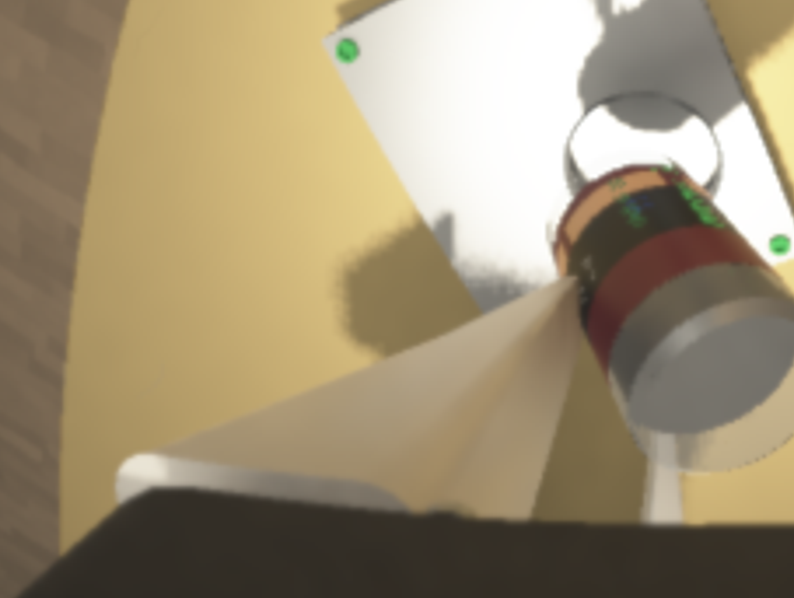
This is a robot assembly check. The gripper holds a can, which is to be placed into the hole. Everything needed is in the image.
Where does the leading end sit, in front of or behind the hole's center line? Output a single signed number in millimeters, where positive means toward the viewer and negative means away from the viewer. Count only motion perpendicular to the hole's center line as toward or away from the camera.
4.0

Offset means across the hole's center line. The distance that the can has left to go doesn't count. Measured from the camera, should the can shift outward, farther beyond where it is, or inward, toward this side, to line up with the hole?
Outward

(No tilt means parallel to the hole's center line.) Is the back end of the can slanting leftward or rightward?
It slants rightward.

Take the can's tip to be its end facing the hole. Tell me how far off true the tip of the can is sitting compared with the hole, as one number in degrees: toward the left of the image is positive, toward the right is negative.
20°

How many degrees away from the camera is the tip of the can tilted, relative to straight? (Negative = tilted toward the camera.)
5°

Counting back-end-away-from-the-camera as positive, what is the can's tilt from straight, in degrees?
-5 degrees

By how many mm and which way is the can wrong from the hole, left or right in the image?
2.8 mm left

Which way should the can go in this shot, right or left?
It should go right.
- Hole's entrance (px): [642, 167]
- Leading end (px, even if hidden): [623, 220]
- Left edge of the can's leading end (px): [553, 221]
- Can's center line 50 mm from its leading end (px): [709, 354]
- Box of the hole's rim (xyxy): [569, 98, 716, 231]
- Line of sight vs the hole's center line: 27°
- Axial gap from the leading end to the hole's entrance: 33.8 mm
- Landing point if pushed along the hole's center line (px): [633, 151]
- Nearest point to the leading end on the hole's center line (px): [634, 237]
